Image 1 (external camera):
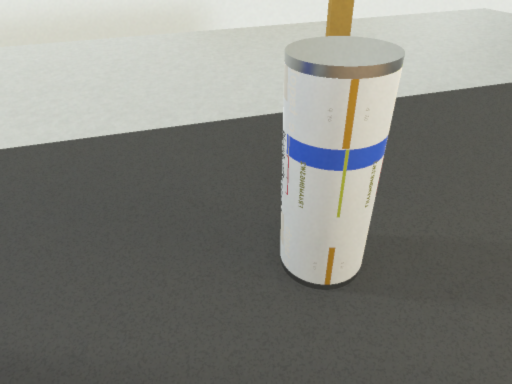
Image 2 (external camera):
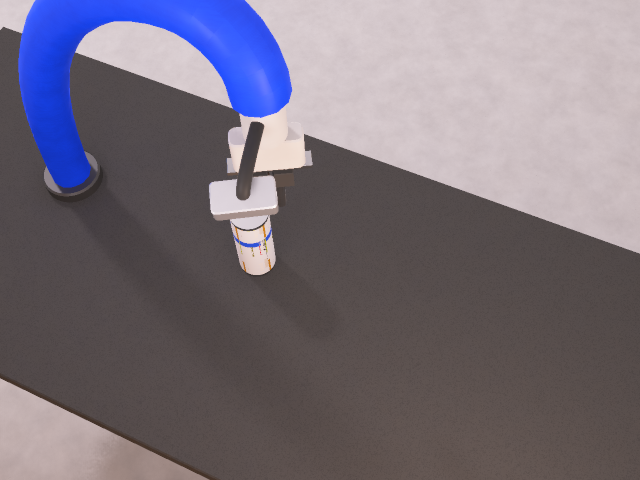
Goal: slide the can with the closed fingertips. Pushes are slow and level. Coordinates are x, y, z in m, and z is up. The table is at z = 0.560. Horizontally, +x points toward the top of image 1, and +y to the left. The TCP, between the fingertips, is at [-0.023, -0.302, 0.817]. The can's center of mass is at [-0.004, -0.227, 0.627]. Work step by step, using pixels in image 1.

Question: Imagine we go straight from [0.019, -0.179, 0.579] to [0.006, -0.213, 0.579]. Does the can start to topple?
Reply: Center of mass: [329, 173]
Path: [248, 215] to [299, 226]
The push is 0.019 m up, and the edge of the base is 0.026 m past the center of mass.
Tipping takes table friction over about 1.4, and most tables have less.
Answer: No
